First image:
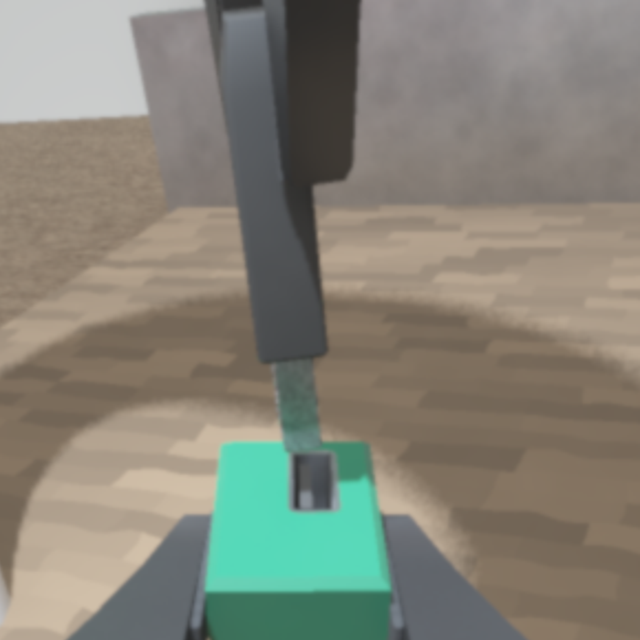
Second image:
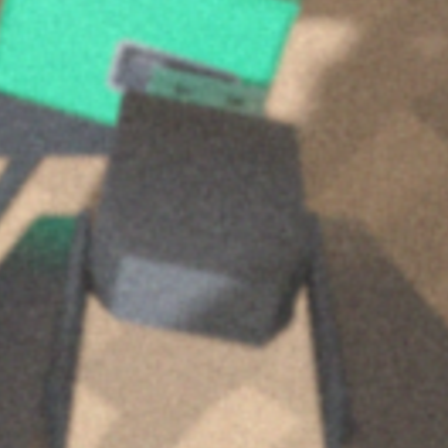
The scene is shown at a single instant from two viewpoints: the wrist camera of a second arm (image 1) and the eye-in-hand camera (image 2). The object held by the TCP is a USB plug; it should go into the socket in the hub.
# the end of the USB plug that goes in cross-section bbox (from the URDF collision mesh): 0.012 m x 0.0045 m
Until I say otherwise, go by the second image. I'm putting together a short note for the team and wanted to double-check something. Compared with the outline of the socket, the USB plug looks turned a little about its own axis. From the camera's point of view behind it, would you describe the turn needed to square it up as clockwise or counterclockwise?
Clockwise
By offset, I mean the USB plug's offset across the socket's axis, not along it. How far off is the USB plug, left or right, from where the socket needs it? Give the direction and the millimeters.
4 mm right
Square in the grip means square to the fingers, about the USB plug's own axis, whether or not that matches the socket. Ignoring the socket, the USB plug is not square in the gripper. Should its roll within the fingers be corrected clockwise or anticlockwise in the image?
Anticlockwise
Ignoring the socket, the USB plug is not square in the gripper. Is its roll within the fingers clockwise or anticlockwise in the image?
Clockwise
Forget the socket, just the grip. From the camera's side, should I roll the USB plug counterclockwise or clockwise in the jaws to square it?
counterclockwise
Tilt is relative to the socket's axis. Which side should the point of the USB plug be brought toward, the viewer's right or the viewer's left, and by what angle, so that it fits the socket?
The viewer's right, 3°
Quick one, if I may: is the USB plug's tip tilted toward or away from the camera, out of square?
Away
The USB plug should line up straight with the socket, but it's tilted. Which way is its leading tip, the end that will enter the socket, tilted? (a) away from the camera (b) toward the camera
a
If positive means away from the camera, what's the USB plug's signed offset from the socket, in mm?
-2 mm
